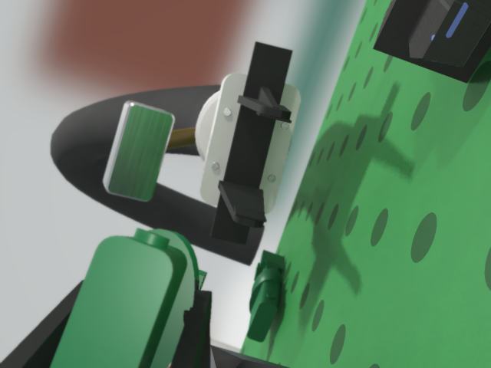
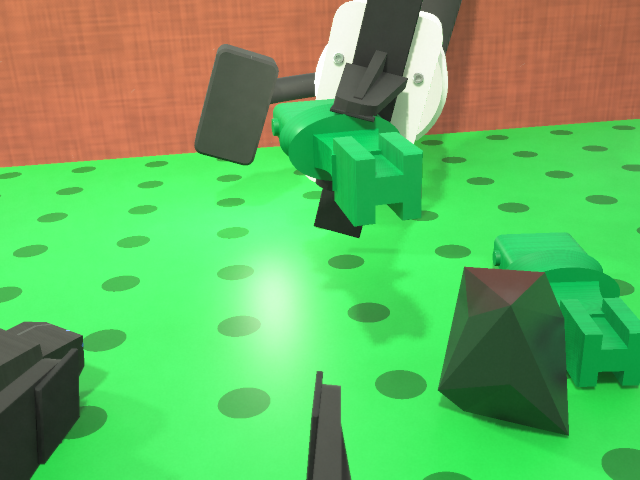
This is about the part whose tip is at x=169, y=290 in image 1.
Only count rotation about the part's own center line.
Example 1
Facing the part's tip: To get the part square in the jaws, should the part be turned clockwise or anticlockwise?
clockwise

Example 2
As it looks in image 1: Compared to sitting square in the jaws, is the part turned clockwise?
yes

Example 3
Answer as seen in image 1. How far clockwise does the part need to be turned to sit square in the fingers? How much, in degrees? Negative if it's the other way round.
-15

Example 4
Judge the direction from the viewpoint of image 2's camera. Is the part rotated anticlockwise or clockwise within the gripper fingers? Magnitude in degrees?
anticlockwise, 15°
